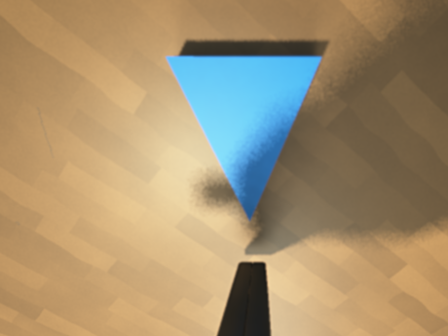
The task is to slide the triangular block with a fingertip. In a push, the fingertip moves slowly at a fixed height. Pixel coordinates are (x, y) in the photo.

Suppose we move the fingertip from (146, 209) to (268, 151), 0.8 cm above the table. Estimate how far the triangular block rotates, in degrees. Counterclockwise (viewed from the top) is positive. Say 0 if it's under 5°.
38
